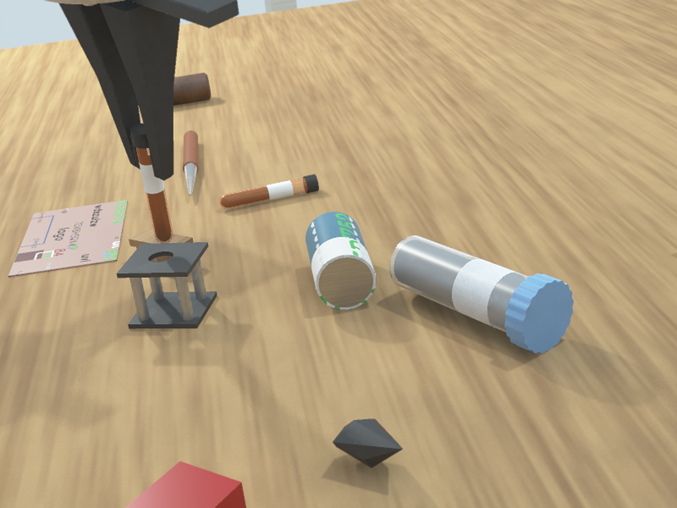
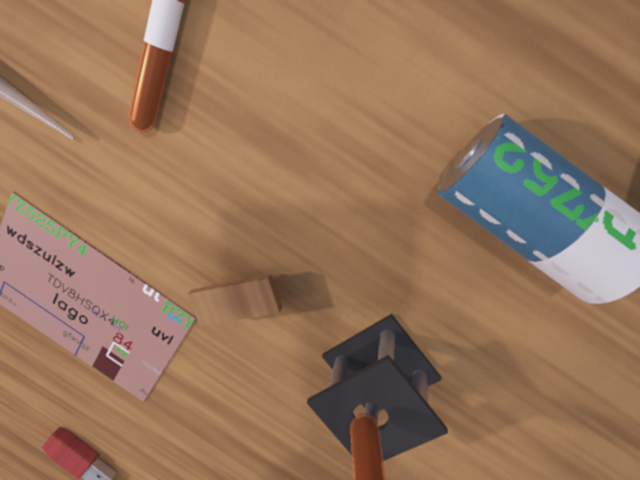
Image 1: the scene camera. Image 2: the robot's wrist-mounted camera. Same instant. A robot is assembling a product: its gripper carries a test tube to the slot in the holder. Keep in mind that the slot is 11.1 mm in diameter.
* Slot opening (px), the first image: (160, 256)
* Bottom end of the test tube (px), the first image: (165, 241)
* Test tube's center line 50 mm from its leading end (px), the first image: (145, 141)
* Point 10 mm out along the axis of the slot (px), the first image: (156, 235)
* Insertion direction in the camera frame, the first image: [0.11, 0.90, 0.42]
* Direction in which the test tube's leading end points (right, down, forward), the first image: [0.06, 0.80, 0.59]
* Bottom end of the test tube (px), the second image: (363, 417)
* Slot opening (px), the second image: (370, 417)
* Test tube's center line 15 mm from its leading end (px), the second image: (368, 464)
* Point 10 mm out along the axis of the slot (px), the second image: (367, 443)
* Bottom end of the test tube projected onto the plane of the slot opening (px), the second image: (365, 405)
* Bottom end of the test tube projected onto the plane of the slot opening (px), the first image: (167, 252)
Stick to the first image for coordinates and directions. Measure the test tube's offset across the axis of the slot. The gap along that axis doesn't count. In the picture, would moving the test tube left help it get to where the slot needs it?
Yes
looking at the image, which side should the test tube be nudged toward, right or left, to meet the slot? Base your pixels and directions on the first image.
left
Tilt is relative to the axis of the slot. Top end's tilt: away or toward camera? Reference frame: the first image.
toward
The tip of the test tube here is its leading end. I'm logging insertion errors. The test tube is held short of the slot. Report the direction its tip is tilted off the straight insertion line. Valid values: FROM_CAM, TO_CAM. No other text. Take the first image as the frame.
FROM_CAM
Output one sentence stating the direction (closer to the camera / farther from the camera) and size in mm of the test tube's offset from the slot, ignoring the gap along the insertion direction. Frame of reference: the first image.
The test tube is 3.6 mm farther from the camera.
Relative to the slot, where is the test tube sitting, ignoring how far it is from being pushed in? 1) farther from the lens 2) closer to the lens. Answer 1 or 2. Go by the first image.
1
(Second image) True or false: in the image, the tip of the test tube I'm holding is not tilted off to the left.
False
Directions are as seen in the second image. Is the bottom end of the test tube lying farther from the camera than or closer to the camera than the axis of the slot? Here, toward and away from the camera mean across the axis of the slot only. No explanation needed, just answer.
Closer
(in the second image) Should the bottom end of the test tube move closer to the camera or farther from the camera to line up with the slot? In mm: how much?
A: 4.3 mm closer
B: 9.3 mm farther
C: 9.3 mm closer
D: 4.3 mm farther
D
